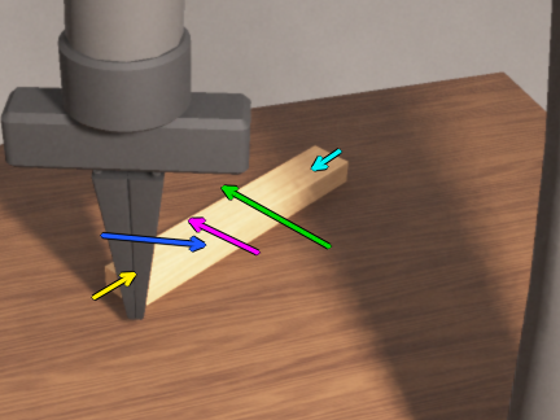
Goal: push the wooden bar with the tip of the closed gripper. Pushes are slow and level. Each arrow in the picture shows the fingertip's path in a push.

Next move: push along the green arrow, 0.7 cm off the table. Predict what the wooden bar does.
It slides, and turns counterclockwise by about 30° (seen from above).
